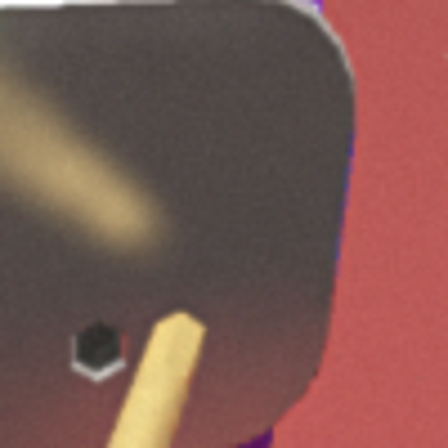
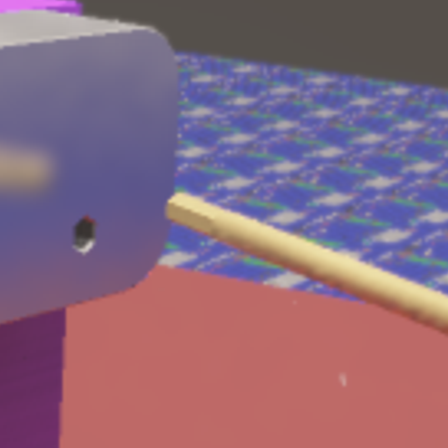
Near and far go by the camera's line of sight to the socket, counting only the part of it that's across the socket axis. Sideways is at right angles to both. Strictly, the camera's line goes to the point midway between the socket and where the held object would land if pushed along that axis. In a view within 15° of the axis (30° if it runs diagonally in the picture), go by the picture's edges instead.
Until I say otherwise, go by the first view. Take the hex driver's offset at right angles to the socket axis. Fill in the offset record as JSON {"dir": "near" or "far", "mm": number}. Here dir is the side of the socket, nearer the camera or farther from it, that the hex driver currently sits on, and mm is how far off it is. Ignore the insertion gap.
{"dir": "near", "mm": 2.9}
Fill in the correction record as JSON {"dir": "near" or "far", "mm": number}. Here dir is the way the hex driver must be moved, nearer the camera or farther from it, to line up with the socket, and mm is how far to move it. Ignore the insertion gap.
{"dir": "far", "mm": 2.9}
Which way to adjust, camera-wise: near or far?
Far.
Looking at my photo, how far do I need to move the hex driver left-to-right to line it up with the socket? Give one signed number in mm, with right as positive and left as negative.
-6.4 mm
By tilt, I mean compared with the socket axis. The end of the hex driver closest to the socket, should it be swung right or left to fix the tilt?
It should be swung left.
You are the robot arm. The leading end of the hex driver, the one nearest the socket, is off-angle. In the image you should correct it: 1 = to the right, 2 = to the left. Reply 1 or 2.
2
